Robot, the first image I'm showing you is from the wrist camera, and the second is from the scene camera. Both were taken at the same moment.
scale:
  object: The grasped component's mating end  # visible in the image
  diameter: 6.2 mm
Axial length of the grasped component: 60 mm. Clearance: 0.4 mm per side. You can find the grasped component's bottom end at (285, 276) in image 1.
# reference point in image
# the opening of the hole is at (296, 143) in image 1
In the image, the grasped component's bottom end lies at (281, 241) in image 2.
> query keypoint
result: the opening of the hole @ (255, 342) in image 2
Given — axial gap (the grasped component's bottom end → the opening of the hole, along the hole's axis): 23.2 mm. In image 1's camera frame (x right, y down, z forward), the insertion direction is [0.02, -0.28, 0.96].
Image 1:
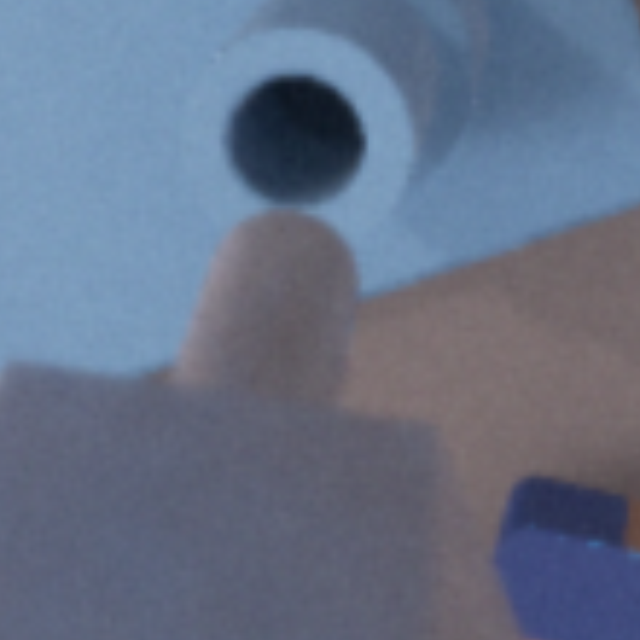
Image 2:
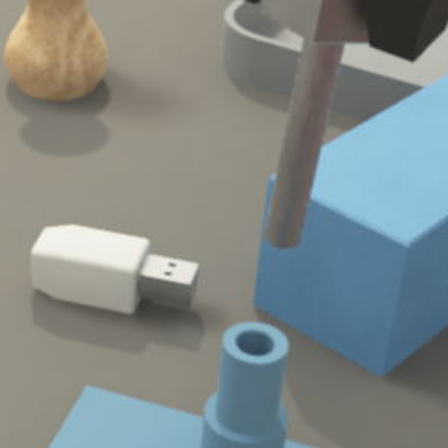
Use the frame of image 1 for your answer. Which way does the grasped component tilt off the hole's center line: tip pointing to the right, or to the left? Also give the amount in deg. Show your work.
Tip at (285, 276)
30 mm back along its center line: (218, 550)
If it were straight, that would be at (149, 555)
The difference has a component of 68.8 px to the right
At about 33.32 px/mm, that's 68.8 / 33.32 = 2.1 mm
Its rear end leans asin(2.1 / 30) = 4° that way, so its tip points to the left
So: 4 degrees left

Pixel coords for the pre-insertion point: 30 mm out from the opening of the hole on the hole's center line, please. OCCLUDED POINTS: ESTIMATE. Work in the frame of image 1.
(195, 318)

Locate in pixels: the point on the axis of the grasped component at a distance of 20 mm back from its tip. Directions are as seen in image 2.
(303, 139)

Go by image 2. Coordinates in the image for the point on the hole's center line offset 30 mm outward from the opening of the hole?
(273, 200)

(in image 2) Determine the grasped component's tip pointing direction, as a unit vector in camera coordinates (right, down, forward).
[-0.09, 0.76, 0.64]

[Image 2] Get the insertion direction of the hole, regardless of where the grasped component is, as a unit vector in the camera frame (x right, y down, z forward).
[-0.03, 0.79, 0.61]

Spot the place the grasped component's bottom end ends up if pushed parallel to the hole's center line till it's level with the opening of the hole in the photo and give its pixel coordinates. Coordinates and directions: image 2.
(266, 349)

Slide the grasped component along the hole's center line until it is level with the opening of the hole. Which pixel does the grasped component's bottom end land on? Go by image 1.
(348, 148)

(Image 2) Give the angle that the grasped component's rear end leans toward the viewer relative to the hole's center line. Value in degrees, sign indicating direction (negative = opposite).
2

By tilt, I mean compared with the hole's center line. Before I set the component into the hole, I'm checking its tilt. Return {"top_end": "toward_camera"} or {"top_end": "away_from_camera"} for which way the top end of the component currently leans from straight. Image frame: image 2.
{"top_end": "toward_camera"}
